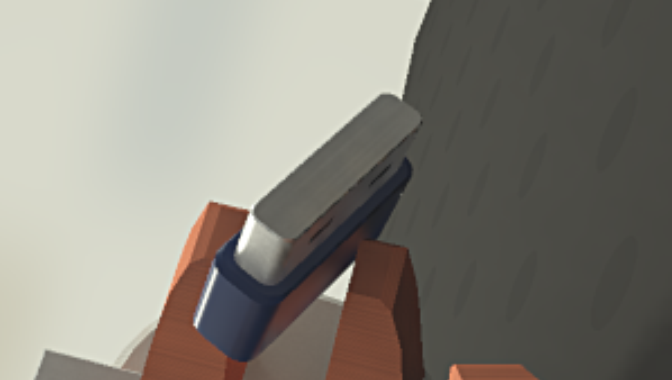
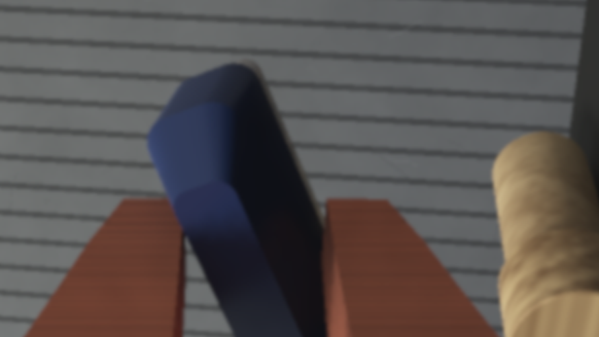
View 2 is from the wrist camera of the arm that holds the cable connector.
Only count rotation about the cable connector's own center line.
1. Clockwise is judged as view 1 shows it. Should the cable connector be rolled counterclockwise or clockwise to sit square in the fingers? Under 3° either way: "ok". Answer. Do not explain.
counterclockwise
